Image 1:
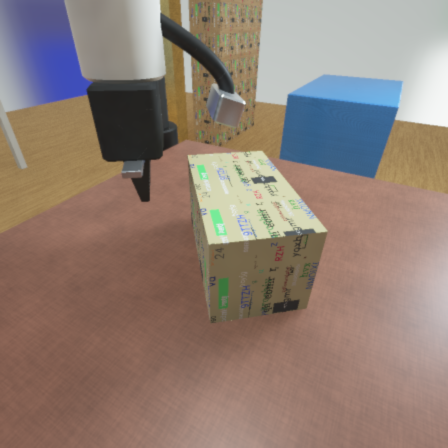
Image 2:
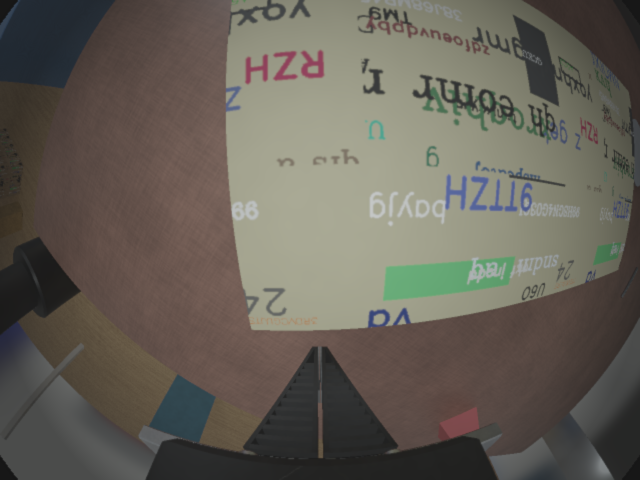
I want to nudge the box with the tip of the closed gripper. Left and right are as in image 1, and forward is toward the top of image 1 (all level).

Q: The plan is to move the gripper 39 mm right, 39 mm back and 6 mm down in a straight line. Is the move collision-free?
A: Yes
